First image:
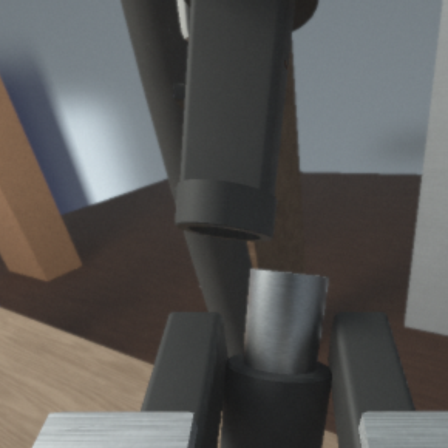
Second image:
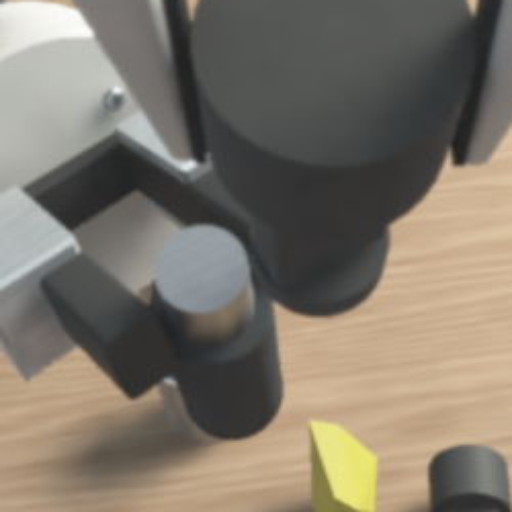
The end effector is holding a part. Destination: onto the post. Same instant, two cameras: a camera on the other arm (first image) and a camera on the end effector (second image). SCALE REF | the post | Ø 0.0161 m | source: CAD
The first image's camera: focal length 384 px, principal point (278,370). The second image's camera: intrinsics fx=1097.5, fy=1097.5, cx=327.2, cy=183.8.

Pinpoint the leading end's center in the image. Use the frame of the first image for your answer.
(224,233)
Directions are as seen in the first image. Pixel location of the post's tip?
(289,273)
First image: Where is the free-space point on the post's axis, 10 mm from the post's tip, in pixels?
(295,221)
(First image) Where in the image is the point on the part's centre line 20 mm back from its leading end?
(232,138)
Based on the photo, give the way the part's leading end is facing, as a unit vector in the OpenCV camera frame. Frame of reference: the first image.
[-0.12, 0.97, 0.20]
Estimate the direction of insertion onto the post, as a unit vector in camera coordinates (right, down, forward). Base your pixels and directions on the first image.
[-0.10, 0.96, 0.26]
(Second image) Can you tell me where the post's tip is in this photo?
(201,268)
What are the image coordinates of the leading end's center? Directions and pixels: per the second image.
(318,252)
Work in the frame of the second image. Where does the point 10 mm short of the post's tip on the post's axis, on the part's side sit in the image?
(195,245)
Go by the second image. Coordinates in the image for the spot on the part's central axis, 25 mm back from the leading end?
(322,195)
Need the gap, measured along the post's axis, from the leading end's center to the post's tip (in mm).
7 mm
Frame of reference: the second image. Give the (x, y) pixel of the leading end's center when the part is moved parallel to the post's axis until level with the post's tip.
(318,268)
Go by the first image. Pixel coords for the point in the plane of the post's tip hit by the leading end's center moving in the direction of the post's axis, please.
(222,265)
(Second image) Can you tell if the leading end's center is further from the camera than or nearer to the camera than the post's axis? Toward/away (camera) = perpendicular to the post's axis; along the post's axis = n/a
nearer
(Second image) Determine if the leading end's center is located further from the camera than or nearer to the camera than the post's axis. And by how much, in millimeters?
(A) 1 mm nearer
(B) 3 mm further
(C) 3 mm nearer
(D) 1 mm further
C
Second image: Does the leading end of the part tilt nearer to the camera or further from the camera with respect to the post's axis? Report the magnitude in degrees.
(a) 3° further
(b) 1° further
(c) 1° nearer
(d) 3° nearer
a
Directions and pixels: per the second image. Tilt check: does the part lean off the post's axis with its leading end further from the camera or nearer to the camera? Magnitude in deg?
further, 3°
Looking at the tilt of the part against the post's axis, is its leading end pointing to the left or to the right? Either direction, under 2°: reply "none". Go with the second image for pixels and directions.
none
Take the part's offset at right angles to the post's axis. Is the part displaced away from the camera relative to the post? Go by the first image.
Yes
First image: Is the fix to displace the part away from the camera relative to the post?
No
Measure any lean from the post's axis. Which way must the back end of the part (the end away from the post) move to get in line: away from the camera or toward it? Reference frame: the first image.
Toward it
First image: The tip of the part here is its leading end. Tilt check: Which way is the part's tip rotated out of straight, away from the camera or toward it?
The tip is rotated 3° toward the camera.
